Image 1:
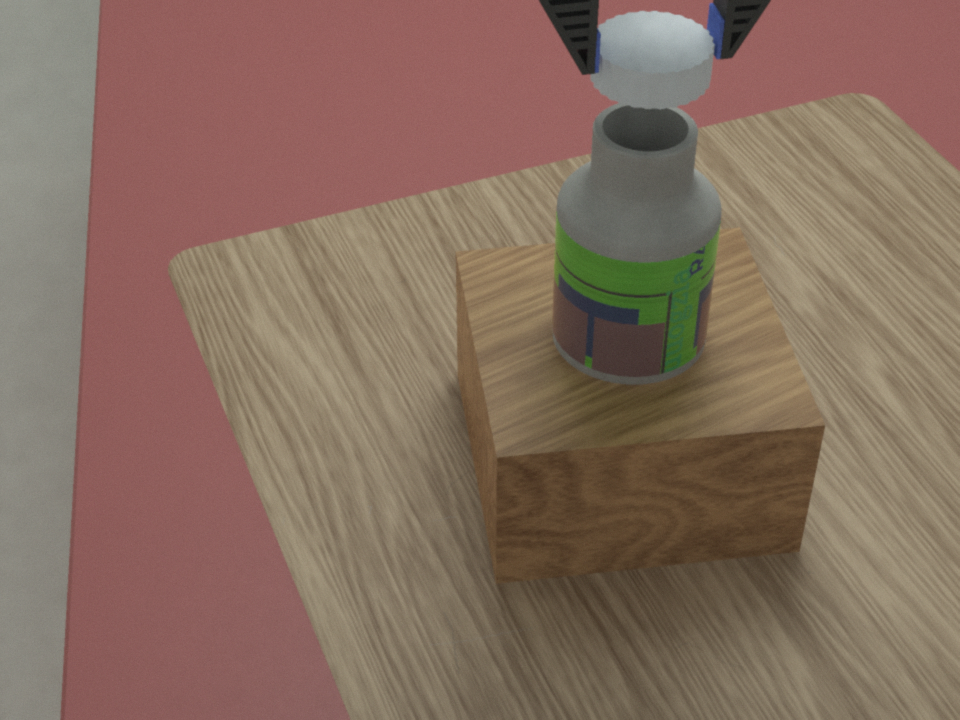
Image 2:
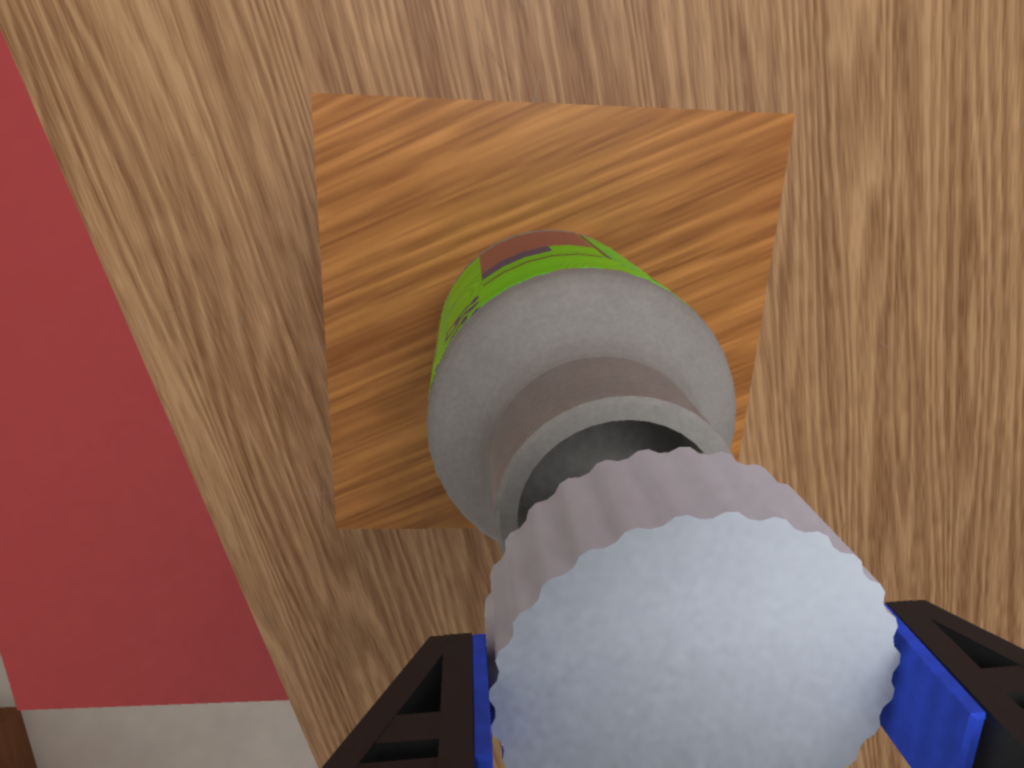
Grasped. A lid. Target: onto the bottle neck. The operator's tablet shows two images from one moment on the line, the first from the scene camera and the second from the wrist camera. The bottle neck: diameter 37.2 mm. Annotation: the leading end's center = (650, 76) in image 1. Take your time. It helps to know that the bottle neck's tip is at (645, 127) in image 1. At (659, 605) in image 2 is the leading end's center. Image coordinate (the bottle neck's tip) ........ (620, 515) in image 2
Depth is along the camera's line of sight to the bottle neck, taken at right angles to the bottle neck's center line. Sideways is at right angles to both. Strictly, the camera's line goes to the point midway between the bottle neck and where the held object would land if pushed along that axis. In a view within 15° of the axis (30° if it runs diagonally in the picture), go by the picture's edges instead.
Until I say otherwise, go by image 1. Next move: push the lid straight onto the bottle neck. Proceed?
Yes. It's lined up and straight, so guide it straight on.
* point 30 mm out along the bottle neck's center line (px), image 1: (651, 52)
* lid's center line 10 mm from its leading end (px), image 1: (652, 51)
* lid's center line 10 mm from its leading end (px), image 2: (684, 666)
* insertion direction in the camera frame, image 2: [-0.07, -0.33, 0.94]
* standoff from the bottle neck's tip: 20.6 mm
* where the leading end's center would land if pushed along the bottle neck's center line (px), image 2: (621, 515)
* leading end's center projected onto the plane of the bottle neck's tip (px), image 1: (645, 127)
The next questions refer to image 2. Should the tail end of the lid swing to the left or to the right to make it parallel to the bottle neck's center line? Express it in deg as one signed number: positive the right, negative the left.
0.0
